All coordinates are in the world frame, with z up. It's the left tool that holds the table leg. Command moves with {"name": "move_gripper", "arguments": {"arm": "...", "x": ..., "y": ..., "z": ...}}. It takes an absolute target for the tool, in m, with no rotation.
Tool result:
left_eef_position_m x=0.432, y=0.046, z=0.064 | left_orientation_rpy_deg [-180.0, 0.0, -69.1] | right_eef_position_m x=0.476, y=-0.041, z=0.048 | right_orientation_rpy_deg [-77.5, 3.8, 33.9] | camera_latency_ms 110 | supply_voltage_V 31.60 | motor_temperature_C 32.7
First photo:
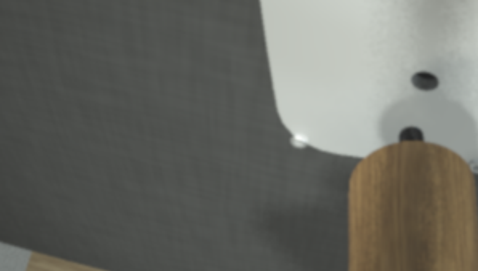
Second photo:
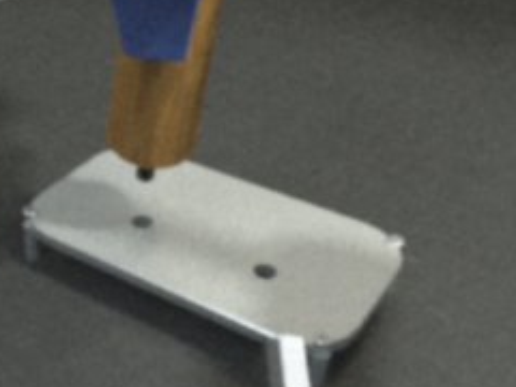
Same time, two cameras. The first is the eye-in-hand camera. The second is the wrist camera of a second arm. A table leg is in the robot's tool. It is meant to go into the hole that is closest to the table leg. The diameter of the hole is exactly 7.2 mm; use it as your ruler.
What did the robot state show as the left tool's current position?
x=0.432, y=0.046, z=0.064

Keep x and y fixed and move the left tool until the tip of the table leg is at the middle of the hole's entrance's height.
{"name": "move_gripper", "arguments": {"arm": "left", "x": 0.432, "y": 0.046, "z": 0.047}}

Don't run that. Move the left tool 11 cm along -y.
{"name": "move_gripper", "arguments": {"arm": "left", "x": 0.432, "y": -0.064, "z": 0.064}}

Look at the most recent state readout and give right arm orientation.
[-77.5, 3.8, 33.9]
